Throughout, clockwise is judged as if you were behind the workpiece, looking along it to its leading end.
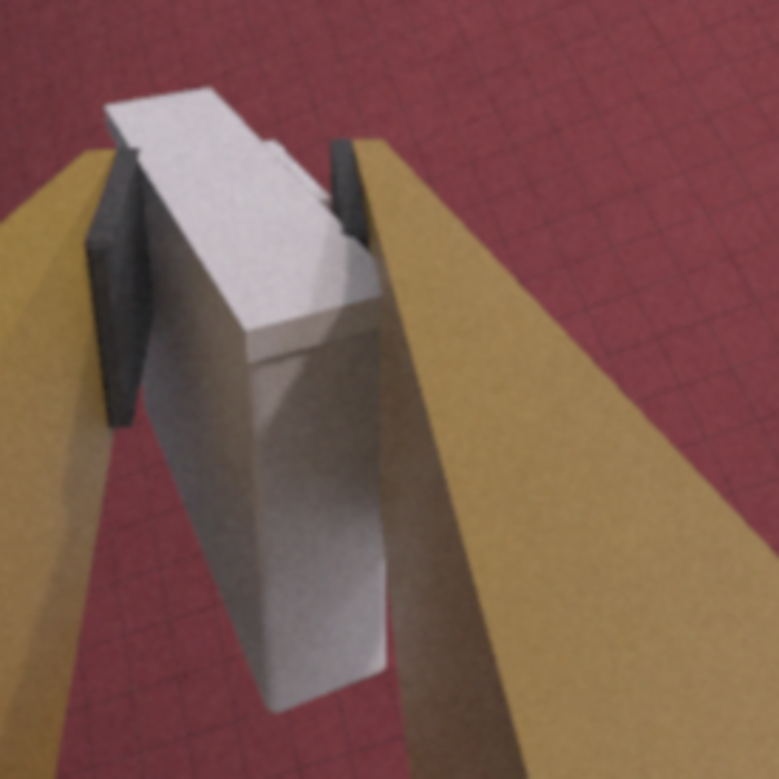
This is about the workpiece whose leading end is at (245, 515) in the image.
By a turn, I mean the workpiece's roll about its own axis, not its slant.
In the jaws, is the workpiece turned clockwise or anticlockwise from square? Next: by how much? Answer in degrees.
20.9° anticlockwise
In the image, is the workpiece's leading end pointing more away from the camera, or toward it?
Away
